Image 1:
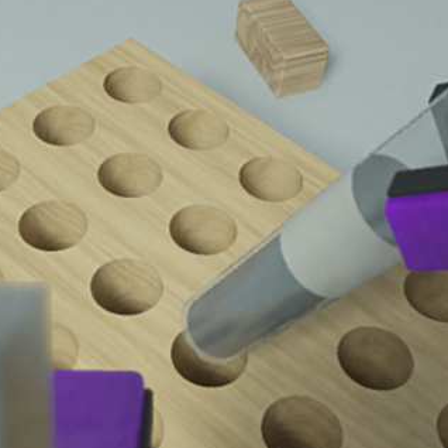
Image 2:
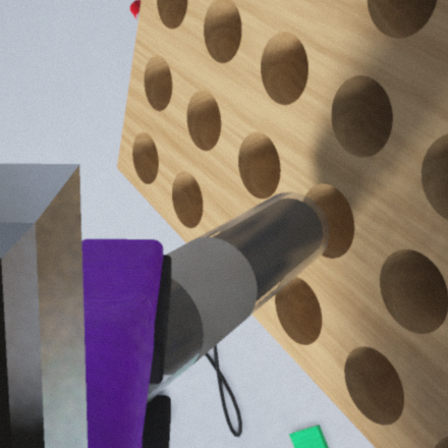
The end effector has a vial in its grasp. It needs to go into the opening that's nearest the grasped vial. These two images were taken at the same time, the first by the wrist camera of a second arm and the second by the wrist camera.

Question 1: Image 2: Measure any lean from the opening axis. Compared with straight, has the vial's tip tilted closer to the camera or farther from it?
Farther from the camera.

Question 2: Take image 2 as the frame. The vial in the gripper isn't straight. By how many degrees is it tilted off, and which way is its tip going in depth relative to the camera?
25°, tip away from the camera

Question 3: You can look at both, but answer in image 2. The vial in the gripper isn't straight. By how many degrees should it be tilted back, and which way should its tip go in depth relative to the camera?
25°, tip toward the camera

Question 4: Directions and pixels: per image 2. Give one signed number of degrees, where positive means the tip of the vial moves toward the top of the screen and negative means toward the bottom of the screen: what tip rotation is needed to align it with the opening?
-10
